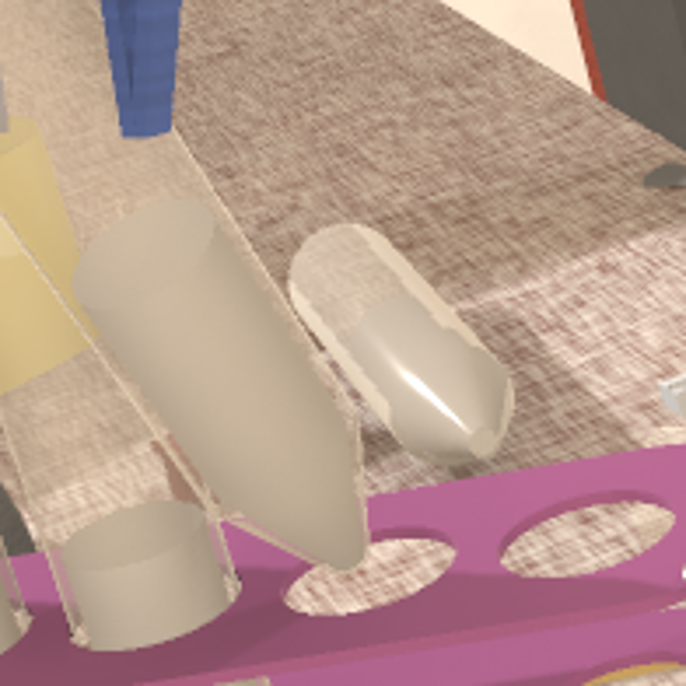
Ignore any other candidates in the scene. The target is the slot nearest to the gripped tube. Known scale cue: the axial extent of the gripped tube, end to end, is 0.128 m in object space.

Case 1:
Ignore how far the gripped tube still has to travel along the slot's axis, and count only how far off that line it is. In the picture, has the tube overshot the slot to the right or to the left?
It has overshot to the left.
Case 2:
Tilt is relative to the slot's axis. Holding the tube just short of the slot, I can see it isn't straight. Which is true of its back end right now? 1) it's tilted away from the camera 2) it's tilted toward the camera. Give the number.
2
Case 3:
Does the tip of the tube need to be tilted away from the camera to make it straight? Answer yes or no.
no
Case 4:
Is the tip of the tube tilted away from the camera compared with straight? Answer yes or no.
yes
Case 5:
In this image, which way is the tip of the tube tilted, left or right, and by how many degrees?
Right, 14 degrees
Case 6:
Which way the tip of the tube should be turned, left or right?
It should be turned to the left.
